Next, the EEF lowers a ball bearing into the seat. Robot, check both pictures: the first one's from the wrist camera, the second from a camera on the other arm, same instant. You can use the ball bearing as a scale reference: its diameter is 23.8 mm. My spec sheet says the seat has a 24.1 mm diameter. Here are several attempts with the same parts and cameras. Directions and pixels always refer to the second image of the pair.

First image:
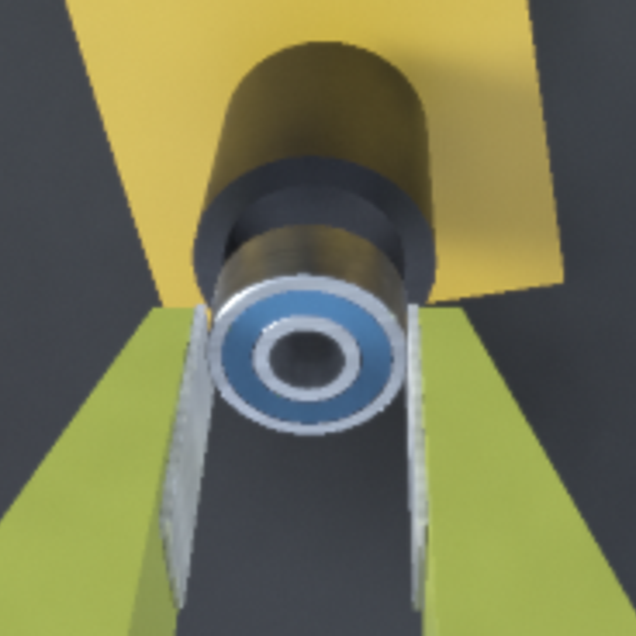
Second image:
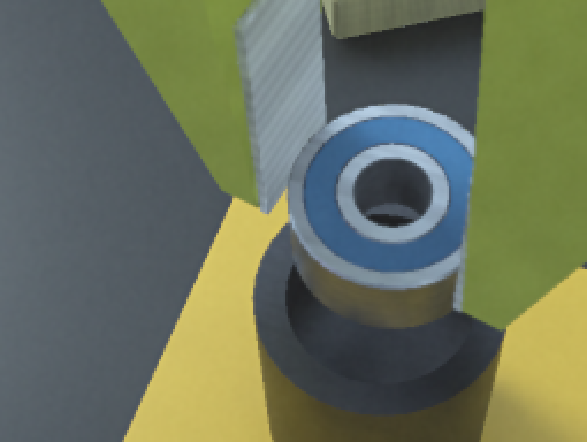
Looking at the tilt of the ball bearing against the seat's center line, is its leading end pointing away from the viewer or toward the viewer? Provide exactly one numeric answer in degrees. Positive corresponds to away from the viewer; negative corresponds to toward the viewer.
2
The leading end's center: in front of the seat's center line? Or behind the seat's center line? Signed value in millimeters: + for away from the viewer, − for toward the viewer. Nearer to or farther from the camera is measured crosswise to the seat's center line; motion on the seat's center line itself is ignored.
1.6
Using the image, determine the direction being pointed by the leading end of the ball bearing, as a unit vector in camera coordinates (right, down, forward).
[0.05, 0.46, 0.89]

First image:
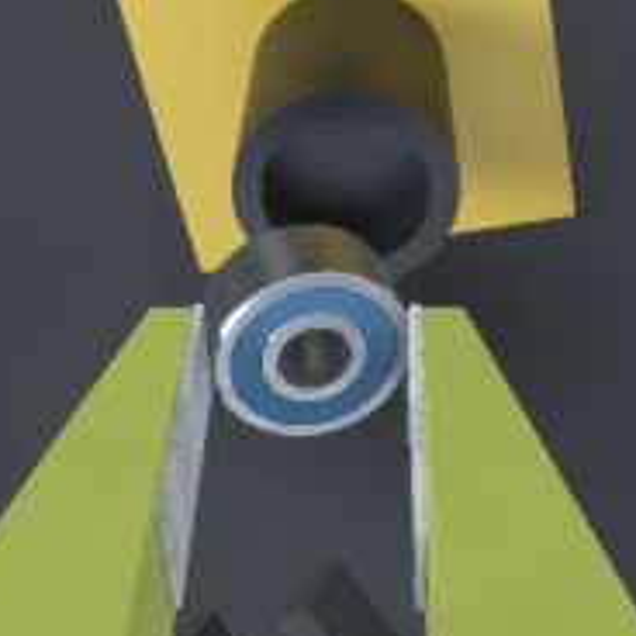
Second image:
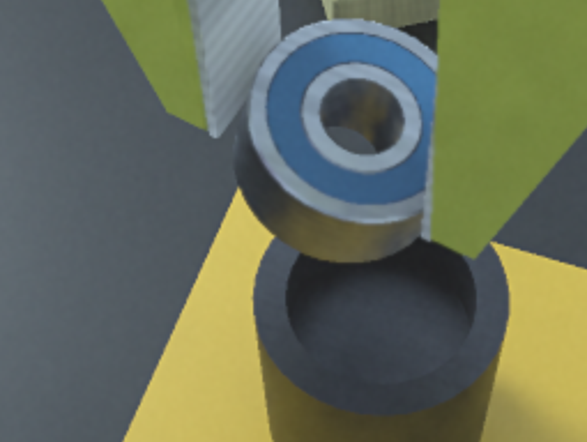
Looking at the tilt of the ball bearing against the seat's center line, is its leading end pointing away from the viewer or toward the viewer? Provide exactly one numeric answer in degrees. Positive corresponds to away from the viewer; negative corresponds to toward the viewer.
6
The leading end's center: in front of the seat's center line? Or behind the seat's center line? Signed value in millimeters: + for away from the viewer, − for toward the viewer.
2.6
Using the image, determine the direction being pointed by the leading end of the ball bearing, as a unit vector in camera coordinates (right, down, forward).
[-0.18, 0.39, 0.90]

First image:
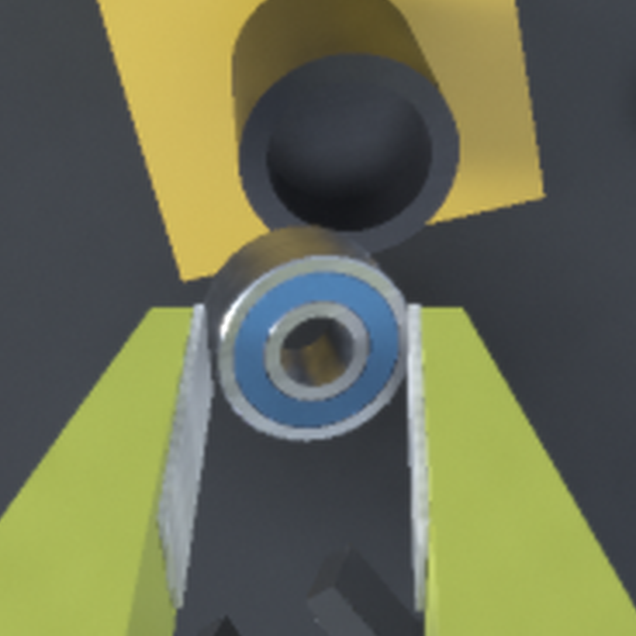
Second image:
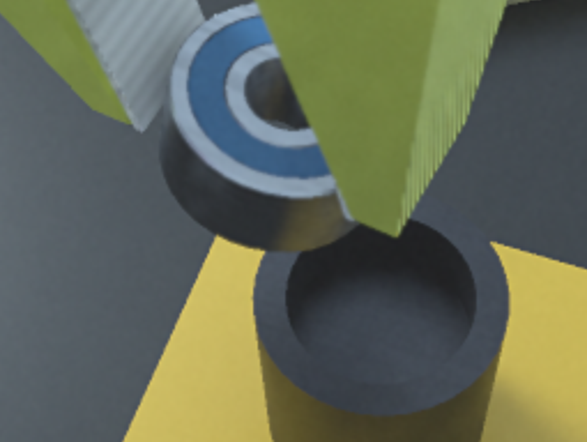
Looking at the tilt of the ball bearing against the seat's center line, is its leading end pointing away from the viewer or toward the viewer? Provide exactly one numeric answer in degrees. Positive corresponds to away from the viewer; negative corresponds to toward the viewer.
-1
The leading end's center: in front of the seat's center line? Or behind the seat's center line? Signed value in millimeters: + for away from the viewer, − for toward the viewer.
0.1
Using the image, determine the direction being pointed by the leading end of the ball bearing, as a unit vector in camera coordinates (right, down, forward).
[-0.17, 0.51, 0.84]
